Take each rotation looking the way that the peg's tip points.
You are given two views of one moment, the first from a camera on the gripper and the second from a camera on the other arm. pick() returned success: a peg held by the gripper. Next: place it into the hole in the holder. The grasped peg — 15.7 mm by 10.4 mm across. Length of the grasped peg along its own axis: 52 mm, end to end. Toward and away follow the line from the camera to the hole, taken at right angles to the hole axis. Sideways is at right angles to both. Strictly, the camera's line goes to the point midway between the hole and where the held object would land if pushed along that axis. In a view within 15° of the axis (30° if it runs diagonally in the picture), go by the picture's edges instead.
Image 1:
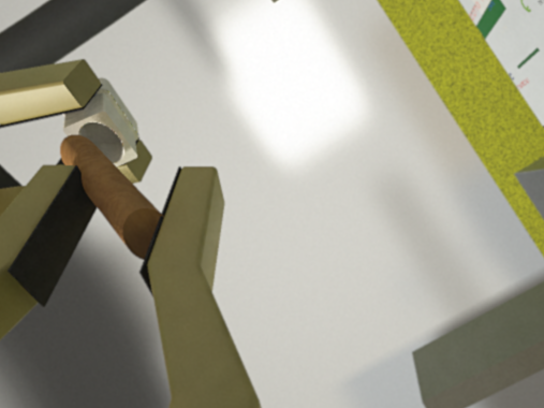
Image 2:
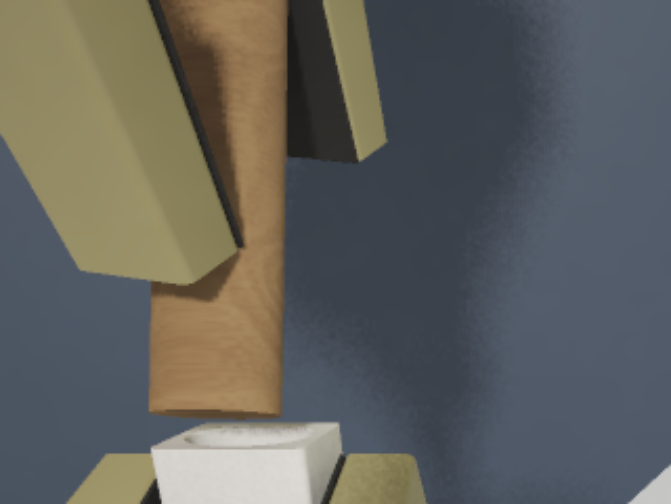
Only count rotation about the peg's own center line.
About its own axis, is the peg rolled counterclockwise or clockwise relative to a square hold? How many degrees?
13° counterclockwise
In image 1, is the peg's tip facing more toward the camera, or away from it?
away
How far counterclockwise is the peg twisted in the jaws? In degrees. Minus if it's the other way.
13
